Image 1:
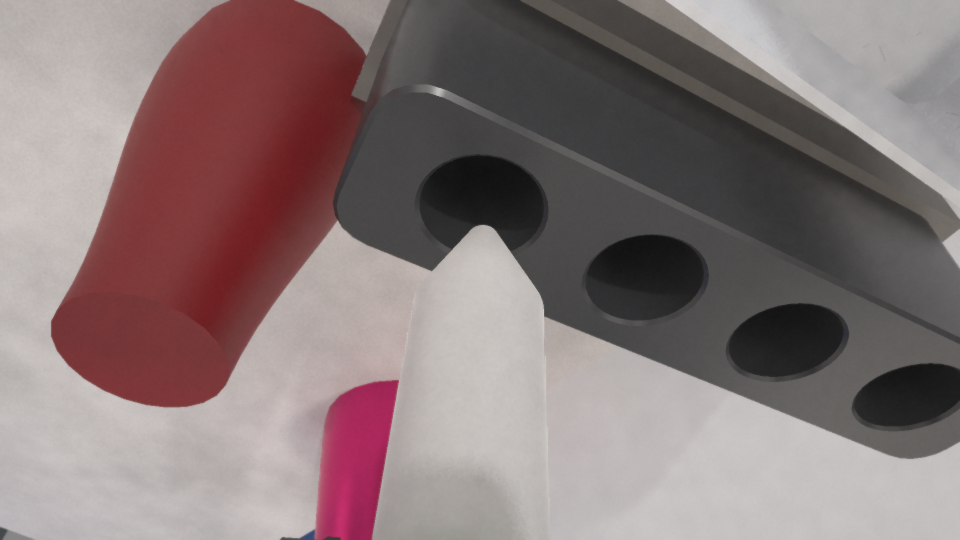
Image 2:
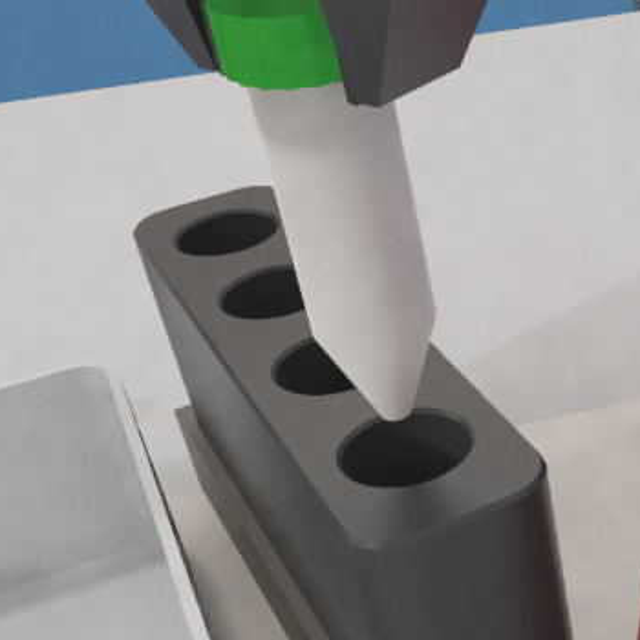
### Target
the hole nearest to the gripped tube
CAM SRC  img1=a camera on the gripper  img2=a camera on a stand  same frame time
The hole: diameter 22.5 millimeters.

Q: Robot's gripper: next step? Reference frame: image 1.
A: It's lined up and straight, so slide it straight in.
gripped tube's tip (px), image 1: (483, 236)
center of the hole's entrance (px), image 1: (481, 211)
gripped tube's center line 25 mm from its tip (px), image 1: (475, 344)
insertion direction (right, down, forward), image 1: [0.05, -0.67, 0.74]
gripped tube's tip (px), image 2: (396, 412)
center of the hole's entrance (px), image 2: (405, 446)
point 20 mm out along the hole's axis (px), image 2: (382, 347)
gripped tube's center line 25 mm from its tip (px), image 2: (366, 282)
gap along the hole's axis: 6.7 mm
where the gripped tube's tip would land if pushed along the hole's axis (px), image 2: (403, 444)
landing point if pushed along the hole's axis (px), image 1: (484, 213)

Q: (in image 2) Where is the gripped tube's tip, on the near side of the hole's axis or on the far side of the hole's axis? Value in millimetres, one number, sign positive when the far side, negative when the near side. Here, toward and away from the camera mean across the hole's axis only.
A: 0.7
